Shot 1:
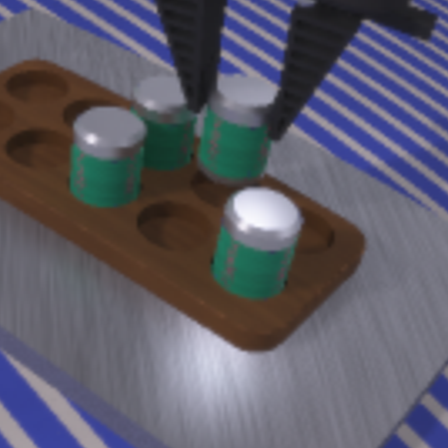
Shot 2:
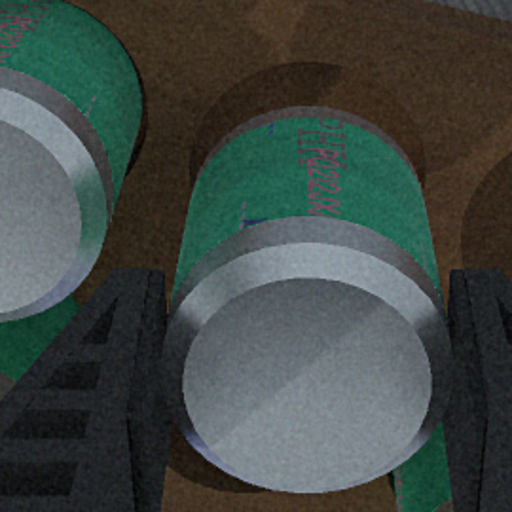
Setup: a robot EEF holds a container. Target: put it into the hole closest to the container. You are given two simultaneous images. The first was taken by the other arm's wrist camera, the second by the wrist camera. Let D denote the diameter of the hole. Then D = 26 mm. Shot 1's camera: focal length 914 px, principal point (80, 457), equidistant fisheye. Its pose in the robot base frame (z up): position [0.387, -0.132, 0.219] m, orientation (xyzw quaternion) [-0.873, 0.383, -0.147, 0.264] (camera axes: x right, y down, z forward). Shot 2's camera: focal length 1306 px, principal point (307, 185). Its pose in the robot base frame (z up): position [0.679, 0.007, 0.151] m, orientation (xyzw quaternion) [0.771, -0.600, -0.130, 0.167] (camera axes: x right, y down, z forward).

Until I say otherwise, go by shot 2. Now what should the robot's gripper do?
It's lined up and straight, so guide it straight in.
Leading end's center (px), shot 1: (230, 169)
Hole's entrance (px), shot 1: (226, 187)
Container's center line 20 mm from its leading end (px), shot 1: (239, 123)
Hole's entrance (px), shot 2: (307, 174)
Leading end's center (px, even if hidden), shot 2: (307, 206)
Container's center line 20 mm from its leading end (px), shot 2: (307, 301)
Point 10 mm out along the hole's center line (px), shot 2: (307, 213)
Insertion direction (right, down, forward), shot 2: [0.00, -0.41, 0.91]
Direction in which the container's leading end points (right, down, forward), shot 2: [0.00, -0.41, 0.91]
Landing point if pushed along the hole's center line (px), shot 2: (307, 175)
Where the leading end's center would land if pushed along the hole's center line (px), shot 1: (226, 187)
